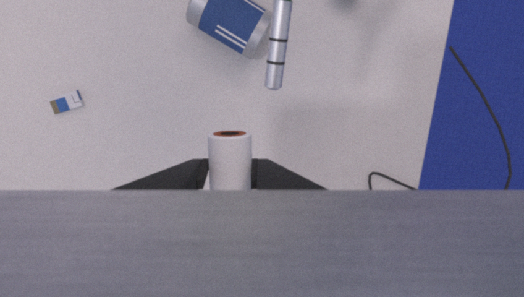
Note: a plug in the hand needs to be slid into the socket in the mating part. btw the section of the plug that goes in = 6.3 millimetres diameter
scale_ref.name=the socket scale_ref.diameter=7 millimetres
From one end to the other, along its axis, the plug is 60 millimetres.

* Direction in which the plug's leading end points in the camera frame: [-0.10, 0.91, 0.40]
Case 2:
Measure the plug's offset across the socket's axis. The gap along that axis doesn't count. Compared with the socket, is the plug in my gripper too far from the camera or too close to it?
It's too far from the camera.
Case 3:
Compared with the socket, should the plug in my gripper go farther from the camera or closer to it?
It should go closer to the camera.
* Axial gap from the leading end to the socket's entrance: 16 mm
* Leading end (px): (272, 88)
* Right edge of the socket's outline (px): (239, 133)
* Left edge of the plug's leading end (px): (266, 88)
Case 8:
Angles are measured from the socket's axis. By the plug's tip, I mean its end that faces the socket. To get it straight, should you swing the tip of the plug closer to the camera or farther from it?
closer
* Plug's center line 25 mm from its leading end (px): (281, 14)
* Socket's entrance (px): (229, 133)
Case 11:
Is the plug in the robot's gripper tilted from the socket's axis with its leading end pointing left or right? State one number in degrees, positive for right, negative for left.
-6
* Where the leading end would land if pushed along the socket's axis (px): (272, 131)
